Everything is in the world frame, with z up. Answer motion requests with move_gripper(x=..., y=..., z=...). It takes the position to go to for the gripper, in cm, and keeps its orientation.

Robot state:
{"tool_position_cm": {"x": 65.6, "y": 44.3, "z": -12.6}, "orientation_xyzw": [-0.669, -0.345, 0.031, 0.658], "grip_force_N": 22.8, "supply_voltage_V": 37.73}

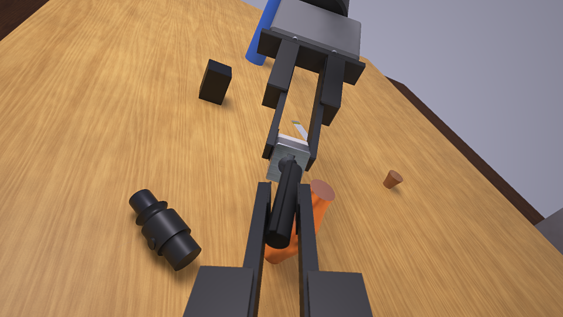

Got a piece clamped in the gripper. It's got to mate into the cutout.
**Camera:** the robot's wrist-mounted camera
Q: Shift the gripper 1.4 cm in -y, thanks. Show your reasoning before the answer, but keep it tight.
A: Now at {"x": 65.6, "y": 44.3, "z": -12.6}
Move by {"x": 0.0, "y": -1.4, "z": 0.0}
x: 65.6 + 0.0 = 65.6
y: 44.3 - 1.4 = 42.9
z: -12.6 + 0.0 = -12.6
So: move_gripper(x=65.6, y=42.9, z=-12.6)
